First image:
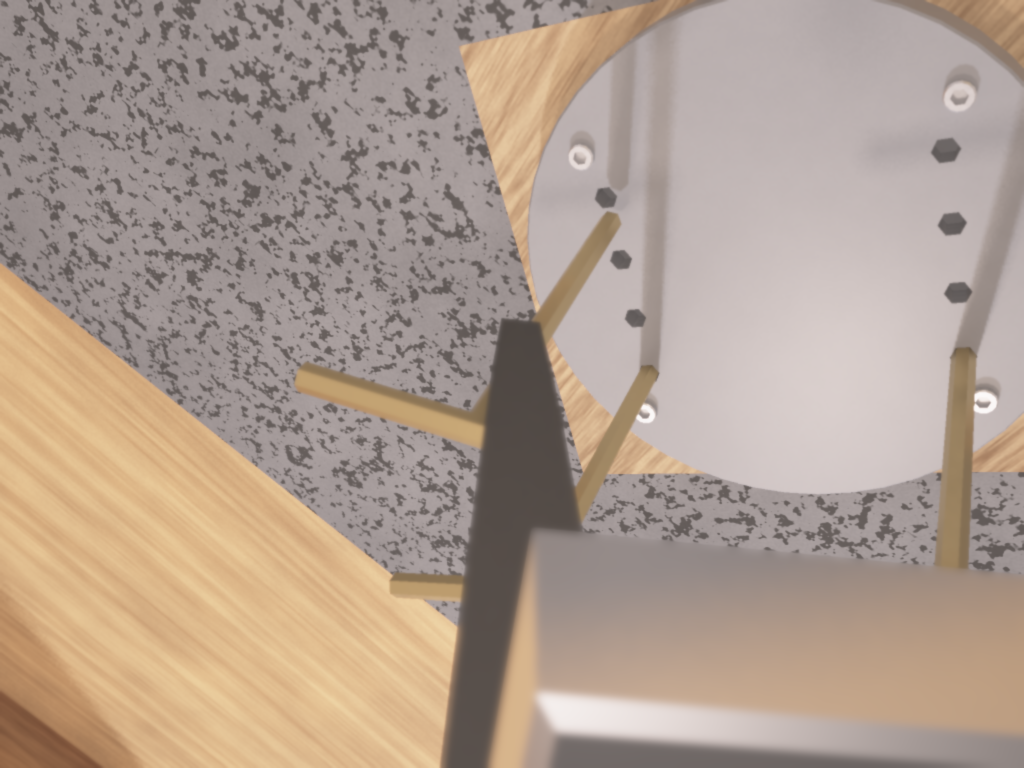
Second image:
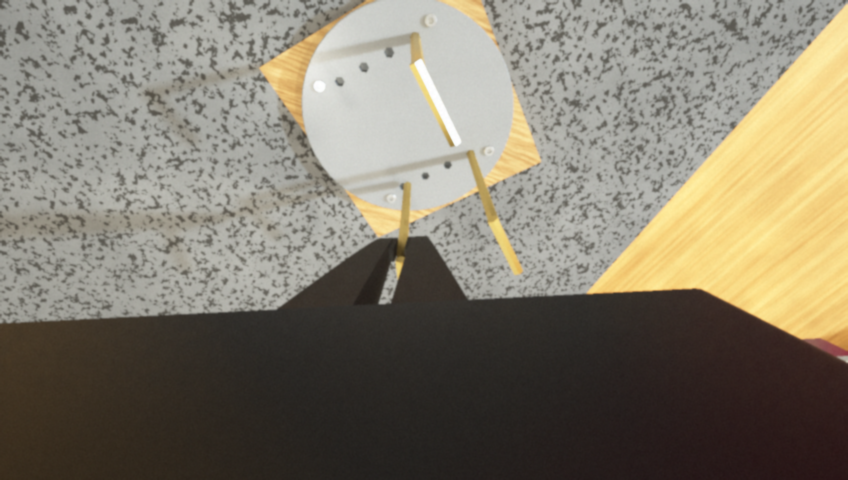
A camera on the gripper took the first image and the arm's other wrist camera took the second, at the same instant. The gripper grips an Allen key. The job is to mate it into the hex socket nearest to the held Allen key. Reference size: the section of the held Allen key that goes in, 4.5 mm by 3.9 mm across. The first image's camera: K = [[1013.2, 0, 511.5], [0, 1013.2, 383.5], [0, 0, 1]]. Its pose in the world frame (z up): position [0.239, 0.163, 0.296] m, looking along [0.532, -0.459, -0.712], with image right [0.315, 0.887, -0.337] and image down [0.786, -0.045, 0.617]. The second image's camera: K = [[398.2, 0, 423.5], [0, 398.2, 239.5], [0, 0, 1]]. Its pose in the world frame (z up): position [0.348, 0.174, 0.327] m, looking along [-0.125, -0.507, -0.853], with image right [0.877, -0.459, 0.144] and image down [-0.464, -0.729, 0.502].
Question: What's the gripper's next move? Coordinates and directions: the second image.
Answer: Tilt the Allen key's tail end 3 degrees further from the camera, pivoting on its tip. Roll it 24 degrees anticlockwise, as seen from its tail end. Shift the Allen key 2.3 mm to the left and 3.1 mm further from the camera. Then slide it straight in.

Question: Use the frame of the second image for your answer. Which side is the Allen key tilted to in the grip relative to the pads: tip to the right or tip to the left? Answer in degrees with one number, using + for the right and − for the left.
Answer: 0
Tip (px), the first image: (611, 220)
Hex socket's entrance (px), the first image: (605, 197)
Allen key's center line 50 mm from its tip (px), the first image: (533, 340)
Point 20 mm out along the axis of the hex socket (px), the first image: (573, 238)
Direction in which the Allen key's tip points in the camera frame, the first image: [0.32, -0.51, 0.80]
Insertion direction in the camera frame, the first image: [0.37, -0.51, 0.77]
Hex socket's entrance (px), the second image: (403, 186)
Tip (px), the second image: (407, 184)
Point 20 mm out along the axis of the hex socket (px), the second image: (403, 204)
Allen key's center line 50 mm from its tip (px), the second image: (404, 230)
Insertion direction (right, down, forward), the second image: [-0.03, -0.56, 0.83]
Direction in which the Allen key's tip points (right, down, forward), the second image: [0.00, -0.51, 0.86]
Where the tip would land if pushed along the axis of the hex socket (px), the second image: (407, 181)
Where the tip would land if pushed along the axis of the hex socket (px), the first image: (616, 213)

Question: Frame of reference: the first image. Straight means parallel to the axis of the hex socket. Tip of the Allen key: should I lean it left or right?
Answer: Right.

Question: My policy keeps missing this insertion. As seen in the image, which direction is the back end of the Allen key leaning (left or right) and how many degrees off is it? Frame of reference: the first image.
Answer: Right, 3 degrees
